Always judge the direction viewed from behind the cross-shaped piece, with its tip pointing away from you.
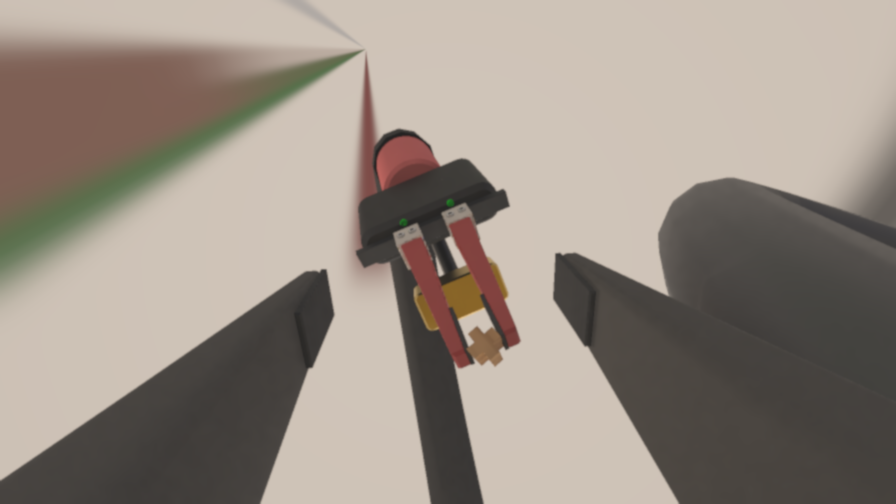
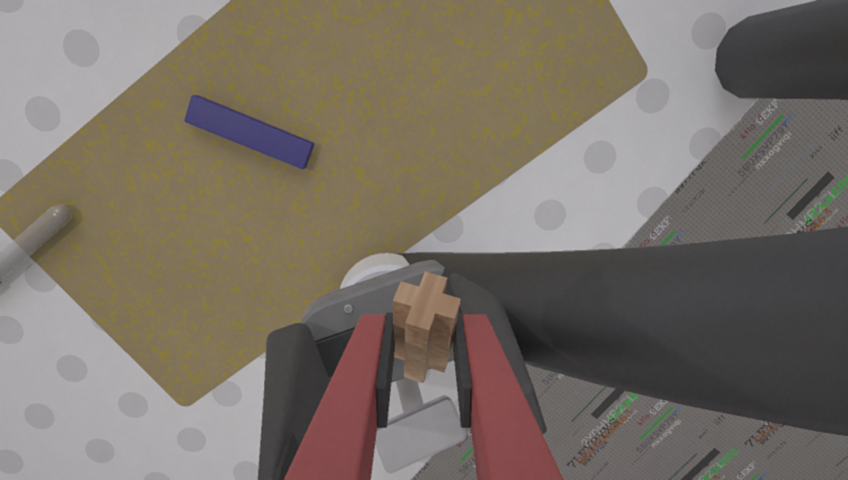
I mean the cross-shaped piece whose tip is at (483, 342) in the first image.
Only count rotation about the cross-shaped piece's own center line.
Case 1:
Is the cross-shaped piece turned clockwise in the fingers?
yes
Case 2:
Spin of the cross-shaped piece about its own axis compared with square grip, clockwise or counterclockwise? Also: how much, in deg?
18 degrees clockwise
